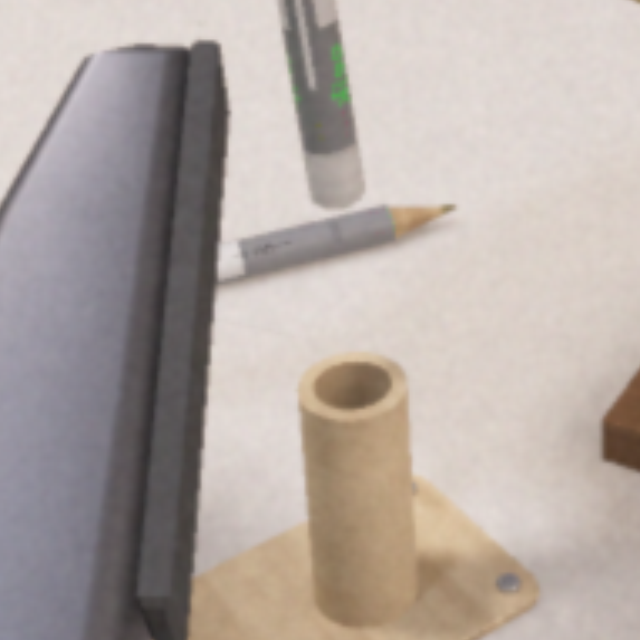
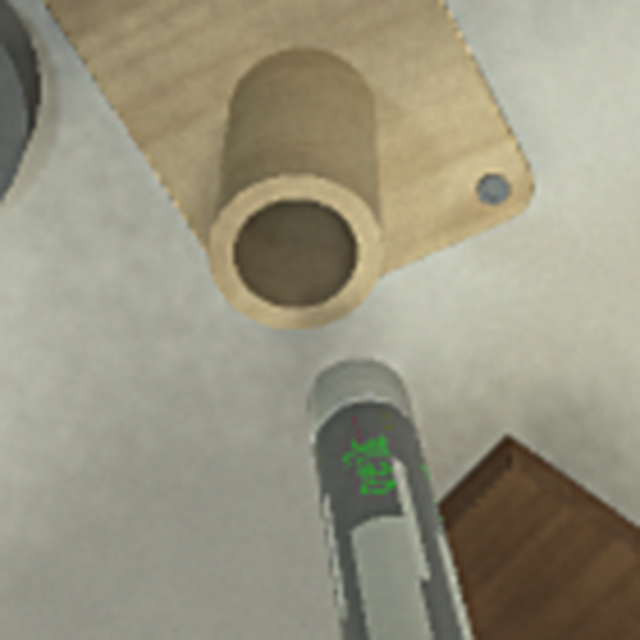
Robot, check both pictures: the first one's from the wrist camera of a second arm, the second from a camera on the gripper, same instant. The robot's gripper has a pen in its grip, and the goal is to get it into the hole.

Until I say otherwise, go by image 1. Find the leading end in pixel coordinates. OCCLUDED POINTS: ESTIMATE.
(339, 199)
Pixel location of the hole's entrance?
(352, 385)
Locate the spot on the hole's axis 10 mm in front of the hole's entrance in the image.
(349, 336)
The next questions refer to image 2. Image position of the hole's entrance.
(295, 254)
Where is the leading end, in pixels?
(356, 399)
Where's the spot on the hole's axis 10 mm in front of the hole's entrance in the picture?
(294, 292)
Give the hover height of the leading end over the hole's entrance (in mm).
33.2
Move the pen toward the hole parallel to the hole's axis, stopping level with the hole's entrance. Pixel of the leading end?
(352, 254)
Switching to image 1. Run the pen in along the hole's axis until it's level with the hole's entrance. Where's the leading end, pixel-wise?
(349, 363)
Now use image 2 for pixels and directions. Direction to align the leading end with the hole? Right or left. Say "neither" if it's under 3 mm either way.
Left
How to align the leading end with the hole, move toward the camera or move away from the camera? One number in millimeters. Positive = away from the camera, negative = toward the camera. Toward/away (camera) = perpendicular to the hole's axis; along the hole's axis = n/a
-0.1
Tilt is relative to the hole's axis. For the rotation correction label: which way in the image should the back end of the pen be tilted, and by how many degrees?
Left, 4°
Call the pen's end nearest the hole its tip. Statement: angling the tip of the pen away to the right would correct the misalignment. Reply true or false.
true
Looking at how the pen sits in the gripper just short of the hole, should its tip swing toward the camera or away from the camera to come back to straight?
Its tip should swing 5° toward the camera.
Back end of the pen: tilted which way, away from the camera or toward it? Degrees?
Toward the camera, 5°
